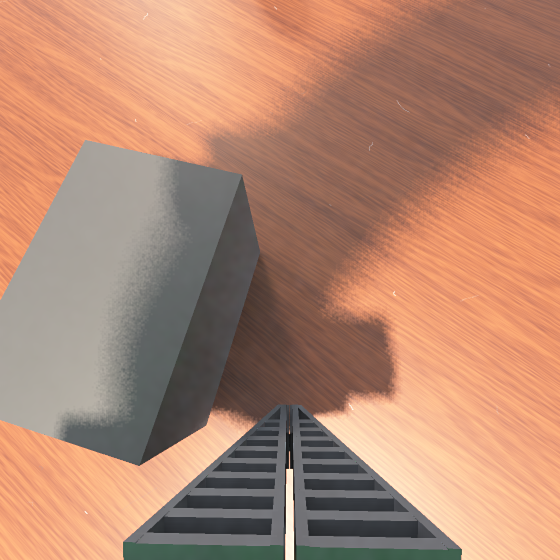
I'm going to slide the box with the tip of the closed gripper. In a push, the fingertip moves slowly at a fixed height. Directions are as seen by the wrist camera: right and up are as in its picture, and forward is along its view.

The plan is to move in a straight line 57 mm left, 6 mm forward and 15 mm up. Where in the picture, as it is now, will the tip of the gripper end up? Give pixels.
[173, 384]

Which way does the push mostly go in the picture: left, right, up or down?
left

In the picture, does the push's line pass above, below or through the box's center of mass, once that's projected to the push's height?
Below it

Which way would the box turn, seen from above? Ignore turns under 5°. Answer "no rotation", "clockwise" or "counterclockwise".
clockwise
